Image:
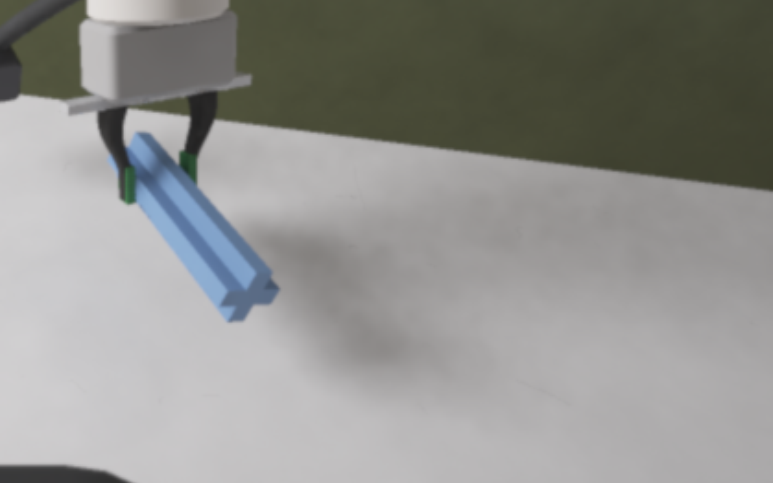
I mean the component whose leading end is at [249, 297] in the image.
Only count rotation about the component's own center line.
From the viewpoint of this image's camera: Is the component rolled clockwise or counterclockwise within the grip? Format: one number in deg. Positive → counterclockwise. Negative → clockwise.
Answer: -15

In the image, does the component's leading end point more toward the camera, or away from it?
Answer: toward

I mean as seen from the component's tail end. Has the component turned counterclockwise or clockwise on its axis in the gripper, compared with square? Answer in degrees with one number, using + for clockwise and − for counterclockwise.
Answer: -15
